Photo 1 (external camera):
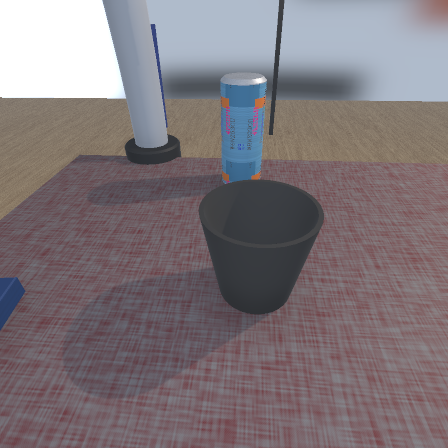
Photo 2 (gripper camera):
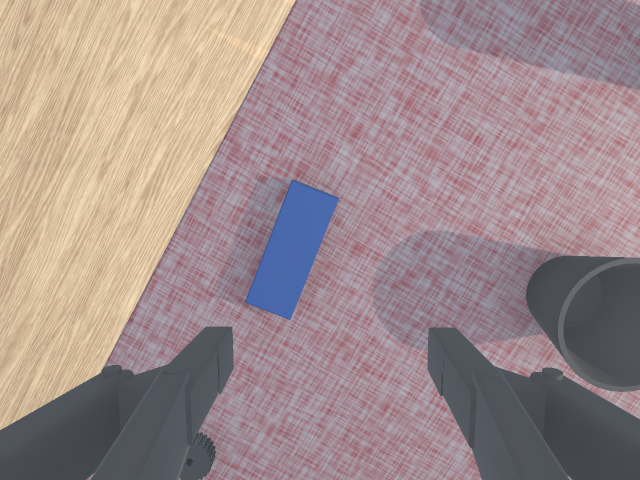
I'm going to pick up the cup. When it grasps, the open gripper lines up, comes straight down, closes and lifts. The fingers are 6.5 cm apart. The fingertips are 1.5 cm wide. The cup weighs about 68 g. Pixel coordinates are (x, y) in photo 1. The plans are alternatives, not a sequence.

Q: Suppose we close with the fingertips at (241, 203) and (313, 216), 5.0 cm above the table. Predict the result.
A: A finger catches its edge, and pushes it aside.

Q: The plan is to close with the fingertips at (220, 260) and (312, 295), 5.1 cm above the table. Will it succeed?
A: No.
